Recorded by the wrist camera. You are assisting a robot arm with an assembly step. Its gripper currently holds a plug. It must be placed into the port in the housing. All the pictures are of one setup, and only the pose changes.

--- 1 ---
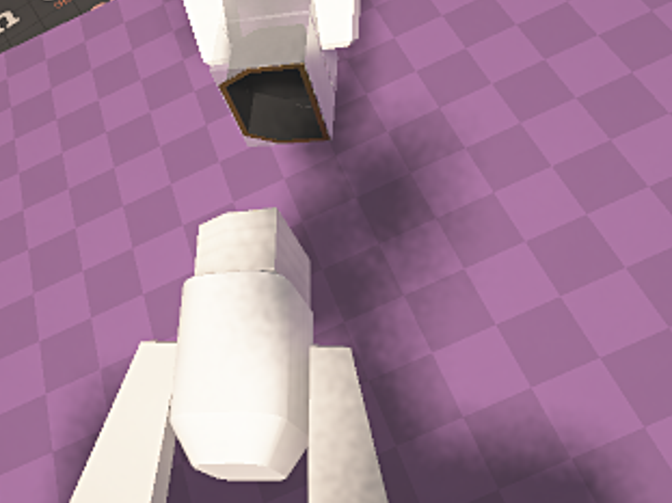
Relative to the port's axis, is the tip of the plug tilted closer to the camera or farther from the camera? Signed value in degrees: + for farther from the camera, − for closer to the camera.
-1
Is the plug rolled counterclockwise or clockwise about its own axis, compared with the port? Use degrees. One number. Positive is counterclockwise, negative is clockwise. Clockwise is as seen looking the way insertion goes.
2
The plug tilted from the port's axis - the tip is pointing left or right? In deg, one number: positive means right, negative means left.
-4
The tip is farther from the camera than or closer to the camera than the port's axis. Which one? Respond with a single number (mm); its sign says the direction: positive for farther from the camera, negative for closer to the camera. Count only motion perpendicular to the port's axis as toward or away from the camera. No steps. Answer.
-1.7
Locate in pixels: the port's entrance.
(273, 108)

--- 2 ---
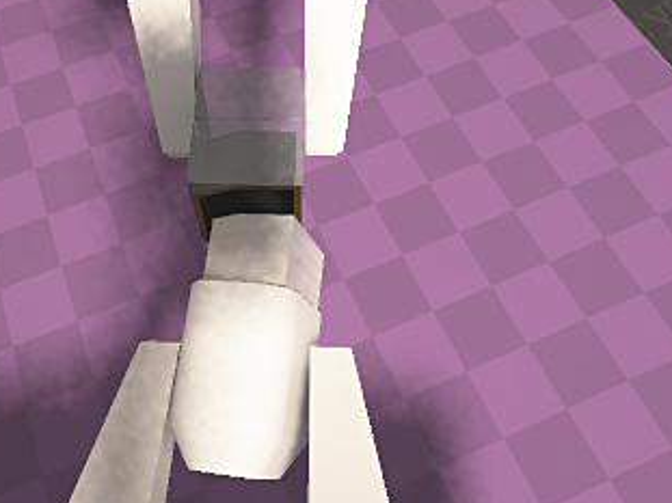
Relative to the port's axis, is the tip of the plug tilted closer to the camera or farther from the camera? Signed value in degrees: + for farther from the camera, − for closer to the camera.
-10
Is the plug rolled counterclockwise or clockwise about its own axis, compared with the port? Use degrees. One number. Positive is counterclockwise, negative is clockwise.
14
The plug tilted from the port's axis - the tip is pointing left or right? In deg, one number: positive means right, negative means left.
5
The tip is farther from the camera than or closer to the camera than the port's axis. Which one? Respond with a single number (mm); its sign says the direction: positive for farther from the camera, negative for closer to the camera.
0.6
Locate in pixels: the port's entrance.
(248, 220)

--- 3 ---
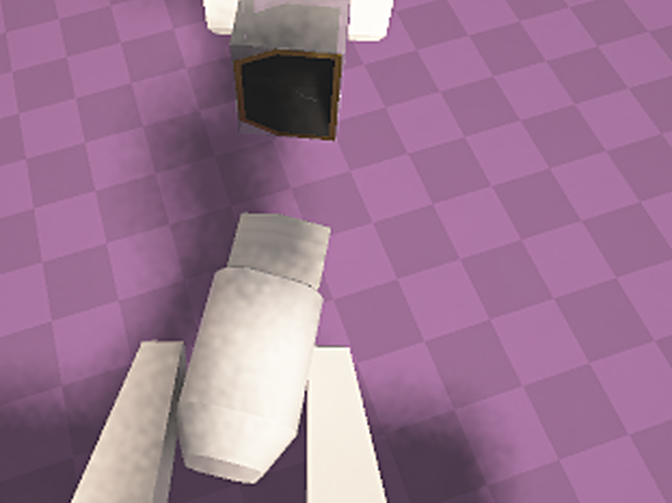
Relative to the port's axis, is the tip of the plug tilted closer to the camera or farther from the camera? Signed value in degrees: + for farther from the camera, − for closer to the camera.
0
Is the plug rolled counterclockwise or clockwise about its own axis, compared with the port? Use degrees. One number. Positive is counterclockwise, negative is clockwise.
-10
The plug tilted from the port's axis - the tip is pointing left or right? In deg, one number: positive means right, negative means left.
5
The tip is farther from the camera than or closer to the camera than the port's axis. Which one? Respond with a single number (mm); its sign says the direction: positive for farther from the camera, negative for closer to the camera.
13.7
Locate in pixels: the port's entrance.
(287, 96)

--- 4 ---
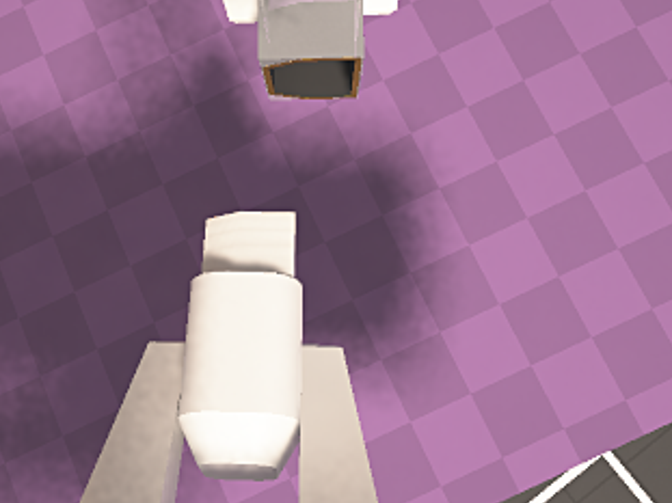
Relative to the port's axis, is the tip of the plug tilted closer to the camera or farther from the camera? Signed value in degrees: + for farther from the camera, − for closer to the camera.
20
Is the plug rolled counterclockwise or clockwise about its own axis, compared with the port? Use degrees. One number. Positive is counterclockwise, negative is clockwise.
-2
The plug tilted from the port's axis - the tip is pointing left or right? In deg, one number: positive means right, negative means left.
2
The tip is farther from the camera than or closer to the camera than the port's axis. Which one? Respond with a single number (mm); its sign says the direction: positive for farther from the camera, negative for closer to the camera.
-6.6
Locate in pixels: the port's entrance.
(312, 80)

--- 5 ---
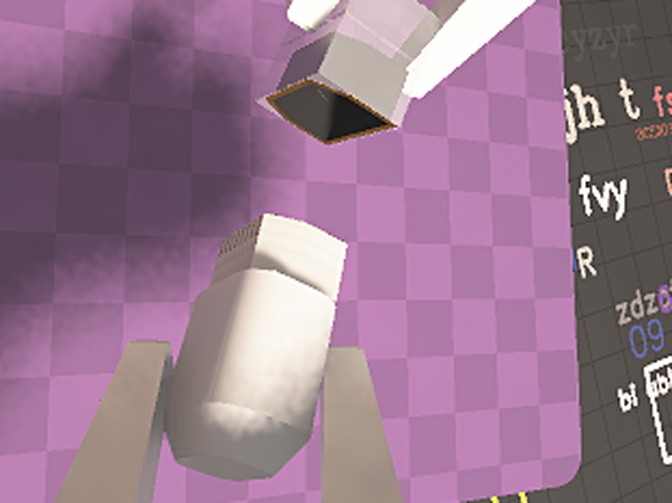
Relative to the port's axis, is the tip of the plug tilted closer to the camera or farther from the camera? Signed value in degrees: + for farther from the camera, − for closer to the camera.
15
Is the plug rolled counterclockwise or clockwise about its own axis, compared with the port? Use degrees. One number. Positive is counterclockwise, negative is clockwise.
1
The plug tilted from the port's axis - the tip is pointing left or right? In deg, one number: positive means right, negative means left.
-8
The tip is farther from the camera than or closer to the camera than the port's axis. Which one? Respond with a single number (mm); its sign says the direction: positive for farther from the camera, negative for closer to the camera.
-0.6
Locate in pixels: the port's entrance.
(323, 113)

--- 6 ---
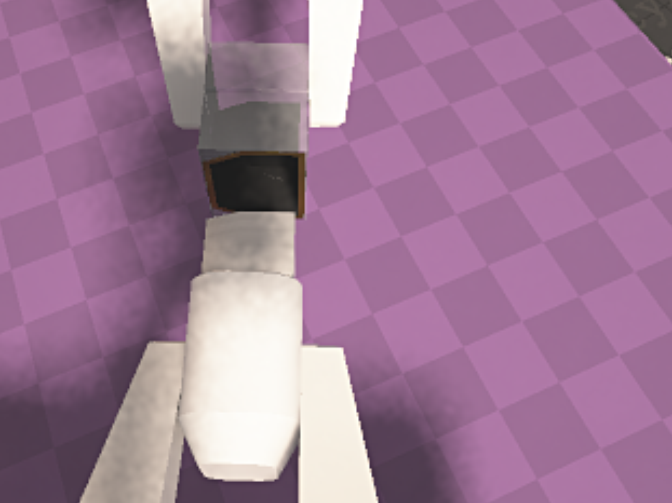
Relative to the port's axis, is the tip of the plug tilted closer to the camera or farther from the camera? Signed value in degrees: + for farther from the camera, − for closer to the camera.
0
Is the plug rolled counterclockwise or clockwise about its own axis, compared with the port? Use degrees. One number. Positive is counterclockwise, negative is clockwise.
0
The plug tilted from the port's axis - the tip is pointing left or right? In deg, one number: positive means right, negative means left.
0
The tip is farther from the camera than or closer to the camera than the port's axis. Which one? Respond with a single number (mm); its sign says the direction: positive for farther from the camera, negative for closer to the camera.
0.0
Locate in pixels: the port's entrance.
(255, 187)

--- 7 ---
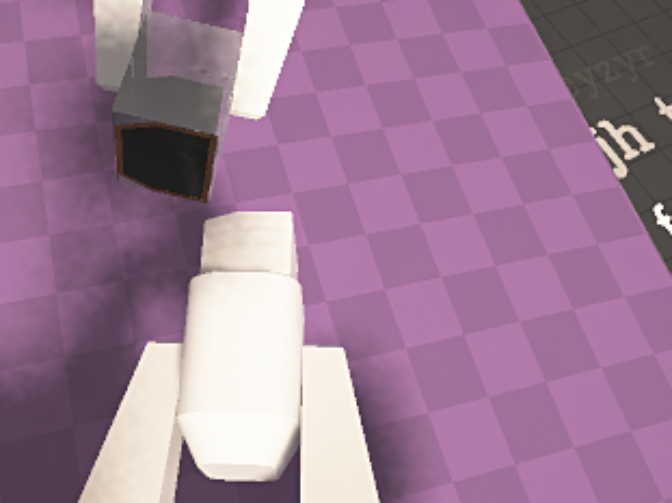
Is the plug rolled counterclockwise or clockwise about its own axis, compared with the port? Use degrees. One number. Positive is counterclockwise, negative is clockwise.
13
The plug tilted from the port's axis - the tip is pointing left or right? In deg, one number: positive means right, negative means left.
-8
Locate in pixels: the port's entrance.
(164, 161)

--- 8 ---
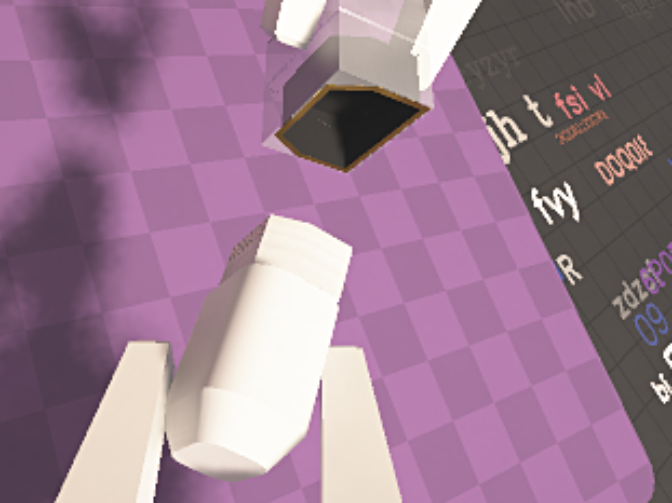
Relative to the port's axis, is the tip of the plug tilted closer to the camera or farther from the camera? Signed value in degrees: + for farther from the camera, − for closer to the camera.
9
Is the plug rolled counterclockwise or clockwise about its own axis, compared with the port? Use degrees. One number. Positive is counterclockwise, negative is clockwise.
2
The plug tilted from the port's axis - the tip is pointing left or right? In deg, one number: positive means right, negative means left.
13
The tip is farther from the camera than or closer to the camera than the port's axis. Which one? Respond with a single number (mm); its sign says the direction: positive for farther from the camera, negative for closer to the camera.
15.4
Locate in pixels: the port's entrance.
(343, 127)
